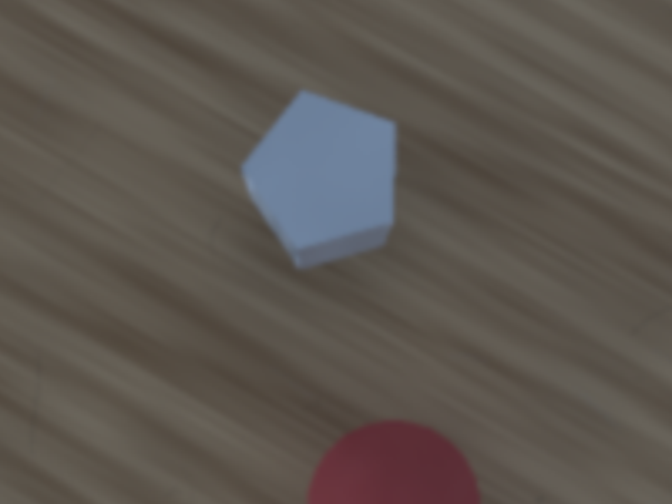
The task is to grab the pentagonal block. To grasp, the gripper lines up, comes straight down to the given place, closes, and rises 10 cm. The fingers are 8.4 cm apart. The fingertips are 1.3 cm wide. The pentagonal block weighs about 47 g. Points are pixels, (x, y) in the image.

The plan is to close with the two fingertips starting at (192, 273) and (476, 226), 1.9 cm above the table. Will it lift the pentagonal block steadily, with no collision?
Yes
